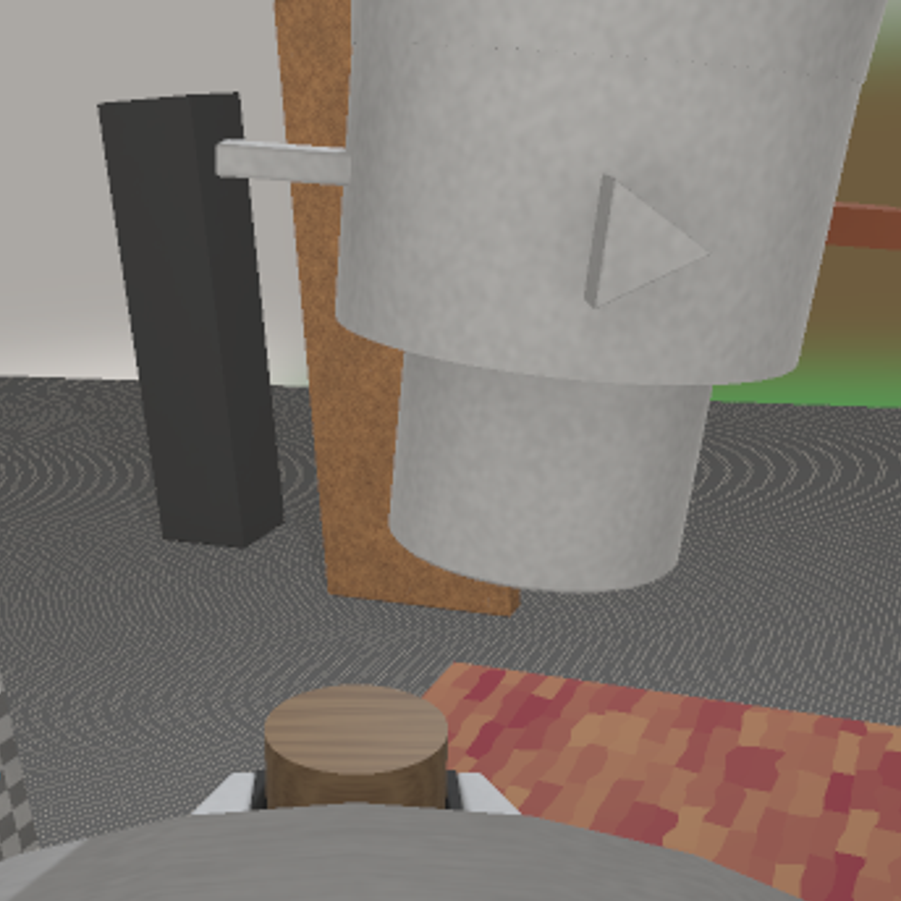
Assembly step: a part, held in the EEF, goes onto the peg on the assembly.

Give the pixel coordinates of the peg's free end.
(356, 726)
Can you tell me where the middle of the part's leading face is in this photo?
(531, 538)
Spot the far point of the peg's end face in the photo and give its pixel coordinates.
(362, 685)
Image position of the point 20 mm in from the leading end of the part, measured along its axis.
(570, 263)
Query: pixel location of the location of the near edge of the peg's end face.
(348, 773)
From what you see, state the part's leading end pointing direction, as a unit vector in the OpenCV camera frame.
[-0.07, 0.91, 0.41]
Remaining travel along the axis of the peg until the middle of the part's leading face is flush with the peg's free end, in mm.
19.2 mm
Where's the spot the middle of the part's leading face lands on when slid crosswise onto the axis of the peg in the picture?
(356, 514)
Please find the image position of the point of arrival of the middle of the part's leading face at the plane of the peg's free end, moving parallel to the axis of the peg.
(517, 759)
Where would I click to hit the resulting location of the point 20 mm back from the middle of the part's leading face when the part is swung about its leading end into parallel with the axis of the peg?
(548, 262)
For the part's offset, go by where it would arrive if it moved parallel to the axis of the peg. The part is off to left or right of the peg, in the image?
Right
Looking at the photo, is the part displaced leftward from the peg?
No
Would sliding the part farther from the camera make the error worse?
No
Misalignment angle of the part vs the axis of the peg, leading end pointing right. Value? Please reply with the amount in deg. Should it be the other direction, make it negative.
-4
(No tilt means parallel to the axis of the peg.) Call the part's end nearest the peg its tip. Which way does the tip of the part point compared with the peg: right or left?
Left
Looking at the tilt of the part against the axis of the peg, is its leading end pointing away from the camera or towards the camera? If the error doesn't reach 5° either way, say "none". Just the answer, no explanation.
none
